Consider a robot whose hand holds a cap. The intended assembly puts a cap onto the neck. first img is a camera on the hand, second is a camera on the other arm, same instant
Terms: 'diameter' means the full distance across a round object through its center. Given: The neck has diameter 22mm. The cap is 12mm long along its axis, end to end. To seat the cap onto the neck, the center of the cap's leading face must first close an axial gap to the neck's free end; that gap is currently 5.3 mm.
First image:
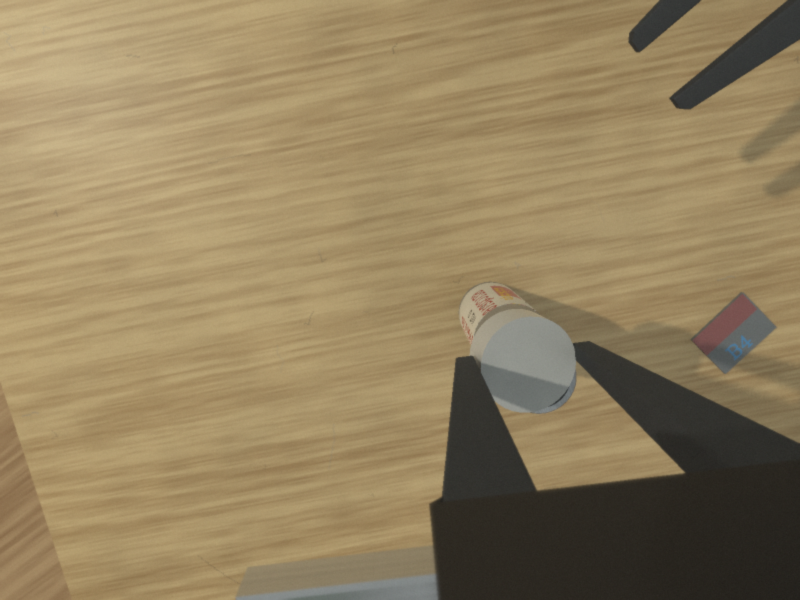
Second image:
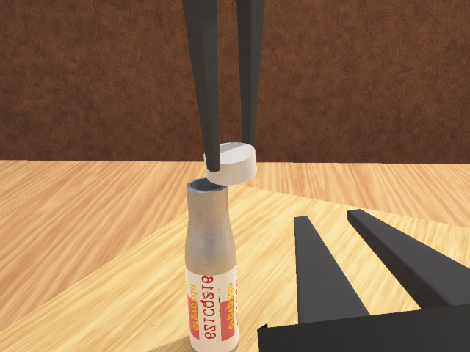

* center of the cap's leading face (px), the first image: (514, 353)
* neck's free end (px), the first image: (540, 379)
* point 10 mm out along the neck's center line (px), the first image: (548, 390)
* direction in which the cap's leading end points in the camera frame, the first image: [-0.14, -0.16, 0.98]
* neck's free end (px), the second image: (207, 184)
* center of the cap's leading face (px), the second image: (231, 173)
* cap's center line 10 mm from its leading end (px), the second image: (229, 156)
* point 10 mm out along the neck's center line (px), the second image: (206, 166)
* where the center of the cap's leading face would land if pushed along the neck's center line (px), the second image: (232, 183)
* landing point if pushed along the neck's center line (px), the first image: (510, 349)
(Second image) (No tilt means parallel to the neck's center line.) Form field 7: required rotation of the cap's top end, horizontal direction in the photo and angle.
Right, 5°
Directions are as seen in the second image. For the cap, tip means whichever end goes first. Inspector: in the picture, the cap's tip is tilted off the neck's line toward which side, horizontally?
Right
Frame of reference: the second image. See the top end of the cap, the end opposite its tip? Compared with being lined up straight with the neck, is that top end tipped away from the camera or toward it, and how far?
Toward the camera, 6 degrees.
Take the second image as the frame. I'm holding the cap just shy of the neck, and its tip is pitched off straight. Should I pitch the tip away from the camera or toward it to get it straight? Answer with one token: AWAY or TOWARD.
TOWARD
